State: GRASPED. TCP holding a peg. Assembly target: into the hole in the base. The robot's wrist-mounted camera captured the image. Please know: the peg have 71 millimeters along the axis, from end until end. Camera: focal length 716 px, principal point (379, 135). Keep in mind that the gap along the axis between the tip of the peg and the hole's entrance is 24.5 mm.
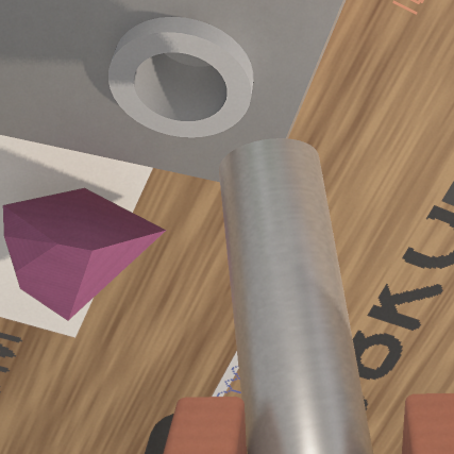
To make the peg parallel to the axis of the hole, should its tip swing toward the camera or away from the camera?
away
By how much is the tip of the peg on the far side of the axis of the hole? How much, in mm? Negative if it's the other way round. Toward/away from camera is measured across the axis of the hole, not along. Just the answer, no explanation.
-8.3
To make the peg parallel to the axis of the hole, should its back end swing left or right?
left
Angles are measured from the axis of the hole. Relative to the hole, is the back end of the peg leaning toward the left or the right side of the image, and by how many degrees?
Toward the right side, 13 degrees
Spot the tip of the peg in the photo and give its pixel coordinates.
(269, 165)
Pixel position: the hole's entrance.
(180, 88)
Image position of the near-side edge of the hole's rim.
(184, 53)
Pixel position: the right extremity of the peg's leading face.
(318, 163)
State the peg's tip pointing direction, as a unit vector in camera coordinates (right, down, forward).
[-0.20, -0.84, 0.50]
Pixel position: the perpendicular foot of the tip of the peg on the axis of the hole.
(158, 179)
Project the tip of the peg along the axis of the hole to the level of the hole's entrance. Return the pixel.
(278, 75)
